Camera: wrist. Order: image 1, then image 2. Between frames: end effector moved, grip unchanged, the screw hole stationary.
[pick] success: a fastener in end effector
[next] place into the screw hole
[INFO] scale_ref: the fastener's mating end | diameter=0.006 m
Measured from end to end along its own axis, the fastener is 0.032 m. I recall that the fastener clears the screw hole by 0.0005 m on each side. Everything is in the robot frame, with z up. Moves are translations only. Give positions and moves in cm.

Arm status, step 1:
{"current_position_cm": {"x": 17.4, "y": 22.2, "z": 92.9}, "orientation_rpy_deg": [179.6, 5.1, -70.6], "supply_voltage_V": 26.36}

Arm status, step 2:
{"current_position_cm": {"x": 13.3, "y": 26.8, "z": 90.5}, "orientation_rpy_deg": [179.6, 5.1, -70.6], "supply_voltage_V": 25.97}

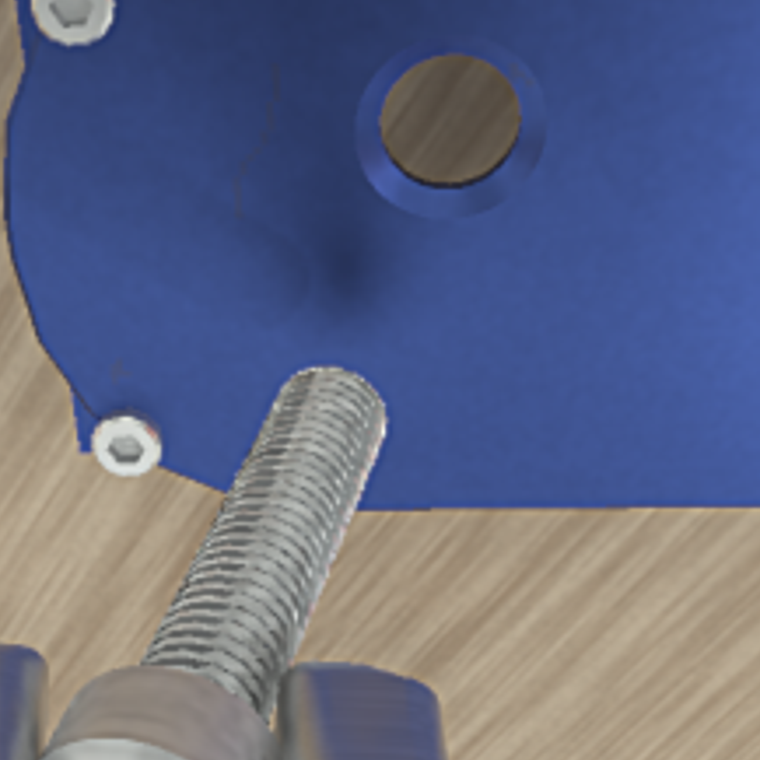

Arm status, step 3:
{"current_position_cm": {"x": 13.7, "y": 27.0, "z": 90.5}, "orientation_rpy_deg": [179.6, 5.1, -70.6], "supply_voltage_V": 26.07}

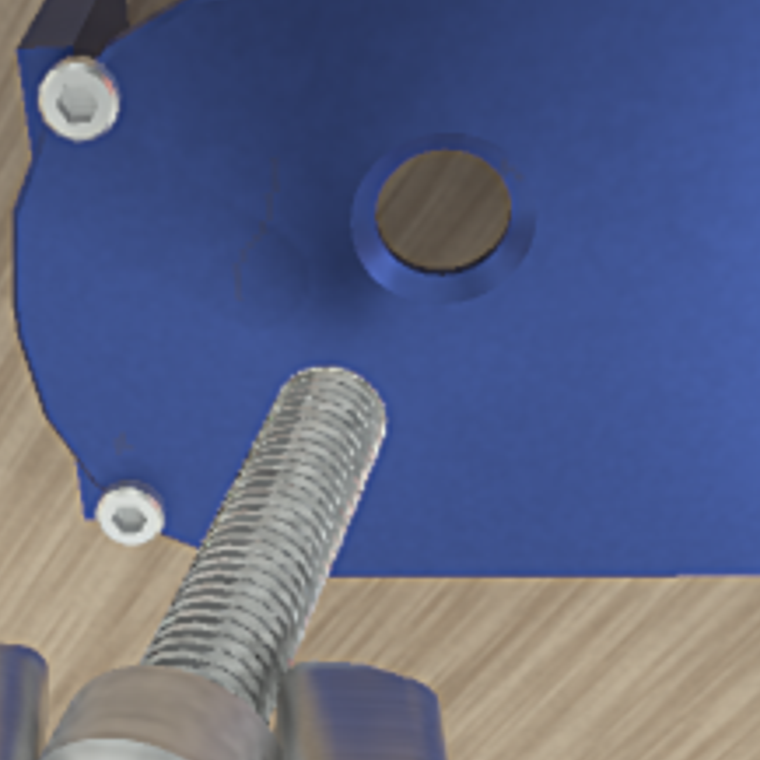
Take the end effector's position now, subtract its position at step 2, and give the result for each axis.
{"x": 0.4, "y": 0.2, "z": 0.0}
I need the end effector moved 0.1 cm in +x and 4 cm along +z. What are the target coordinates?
{"x": 13.8, "y": 27.0, "z": 94.5}
